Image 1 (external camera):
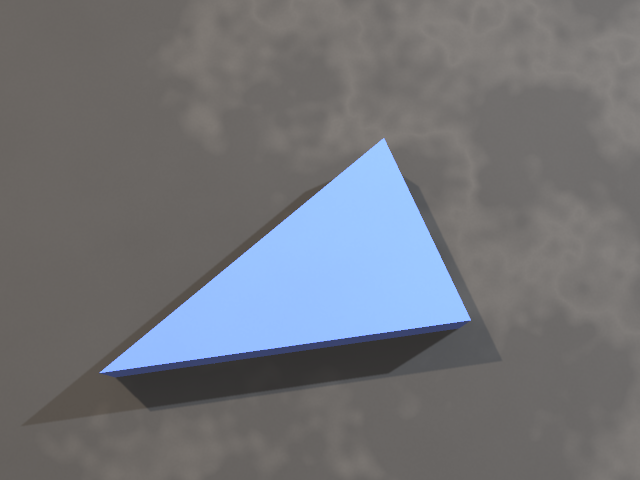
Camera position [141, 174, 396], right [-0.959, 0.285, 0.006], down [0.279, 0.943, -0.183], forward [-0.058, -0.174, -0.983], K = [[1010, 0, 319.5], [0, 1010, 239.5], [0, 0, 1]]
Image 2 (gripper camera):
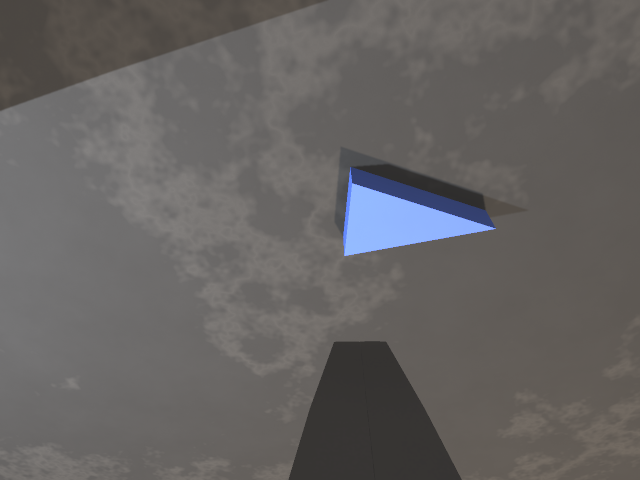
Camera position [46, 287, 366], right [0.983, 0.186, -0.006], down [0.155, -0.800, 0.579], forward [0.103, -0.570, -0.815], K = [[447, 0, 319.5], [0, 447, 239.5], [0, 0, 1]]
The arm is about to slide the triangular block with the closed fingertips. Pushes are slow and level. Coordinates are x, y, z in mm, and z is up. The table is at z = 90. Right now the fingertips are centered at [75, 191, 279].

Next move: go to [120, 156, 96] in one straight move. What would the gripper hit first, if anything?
The triangular block
